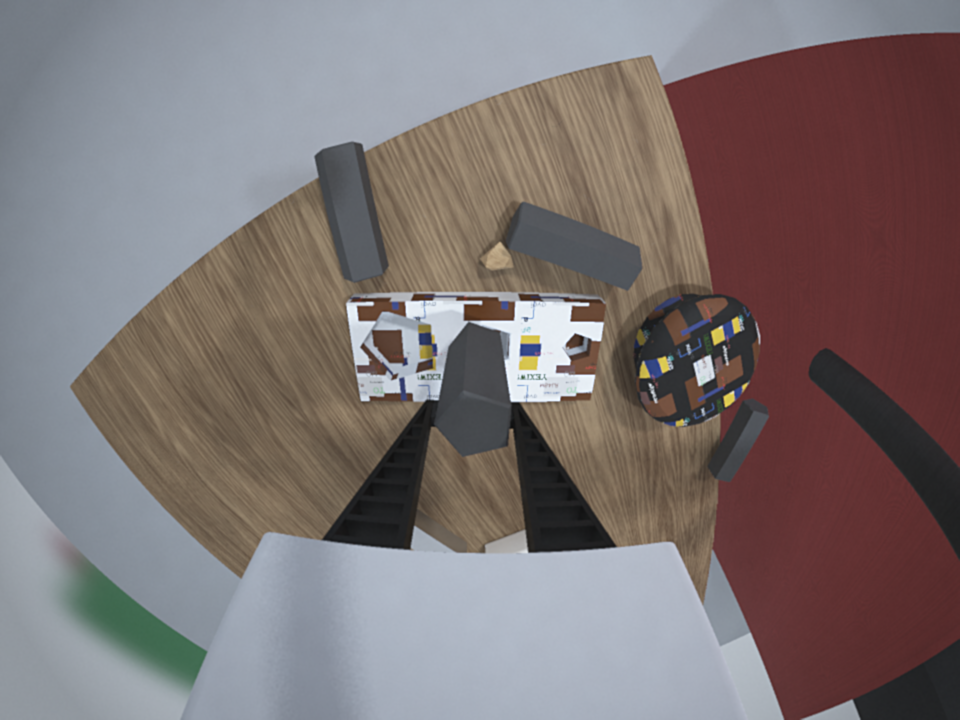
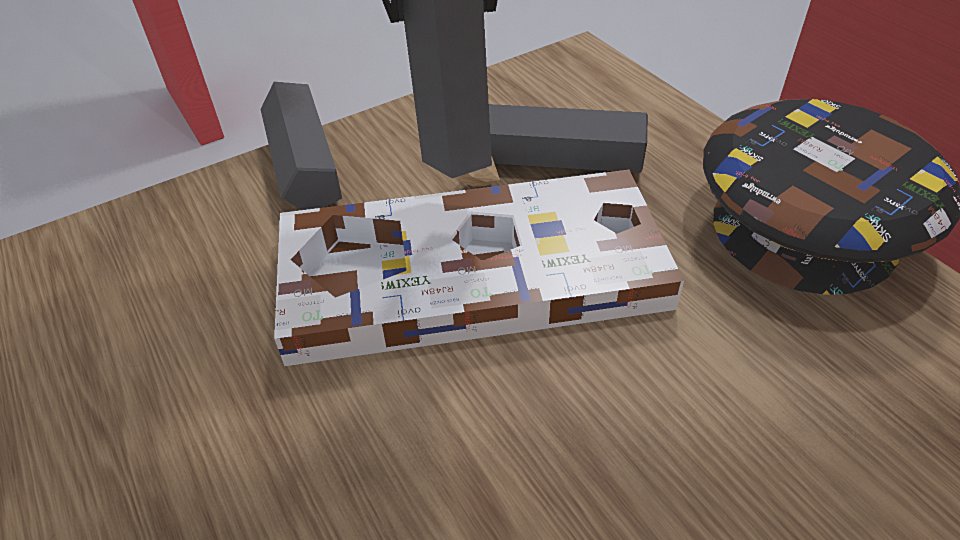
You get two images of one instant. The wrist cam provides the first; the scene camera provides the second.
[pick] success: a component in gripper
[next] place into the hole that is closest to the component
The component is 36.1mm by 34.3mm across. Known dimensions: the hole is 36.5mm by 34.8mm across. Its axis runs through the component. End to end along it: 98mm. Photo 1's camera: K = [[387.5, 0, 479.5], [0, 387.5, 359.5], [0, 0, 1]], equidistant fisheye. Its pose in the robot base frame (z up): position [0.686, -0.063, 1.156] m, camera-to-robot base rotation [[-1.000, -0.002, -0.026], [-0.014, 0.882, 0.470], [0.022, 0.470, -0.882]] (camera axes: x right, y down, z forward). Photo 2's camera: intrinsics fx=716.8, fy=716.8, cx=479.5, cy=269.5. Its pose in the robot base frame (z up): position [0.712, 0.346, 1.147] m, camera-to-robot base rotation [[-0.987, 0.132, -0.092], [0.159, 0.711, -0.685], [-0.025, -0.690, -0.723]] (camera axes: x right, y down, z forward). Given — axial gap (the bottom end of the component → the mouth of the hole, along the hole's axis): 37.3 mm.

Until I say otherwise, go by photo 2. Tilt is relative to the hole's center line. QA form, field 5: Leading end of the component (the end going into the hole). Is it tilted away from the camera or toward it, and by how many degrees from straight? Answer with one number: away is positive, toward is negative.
-4°
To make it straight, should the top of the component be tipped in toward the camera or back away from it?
It should be tipped 4 degrees in toward the camera.
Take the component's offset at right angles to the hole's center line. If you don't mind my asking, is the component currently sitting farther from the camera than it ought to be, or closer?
farther
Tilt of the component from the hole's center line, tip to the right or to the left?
Right
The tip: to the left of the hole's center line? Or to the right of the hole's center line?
Left
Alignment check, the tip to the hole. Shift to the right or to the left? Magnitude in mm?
13 mm right
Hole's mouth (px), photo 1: (489, 347)
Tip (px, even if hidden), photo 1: (476, 346)
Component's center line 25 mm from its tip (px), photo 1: (476, 361)
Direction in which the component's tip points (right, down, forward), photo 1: [0.00, -0.40, 0.92]
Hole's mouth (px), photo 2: (487, 233)
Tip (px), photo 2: (459, 159)
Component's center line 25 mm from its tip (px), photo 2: (455, 115)
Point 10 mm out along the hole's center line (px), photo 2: (487, 220)
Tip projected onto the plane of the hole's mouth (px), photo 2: (462, 213)
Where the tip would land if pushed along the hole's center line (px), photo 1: (475, 325)
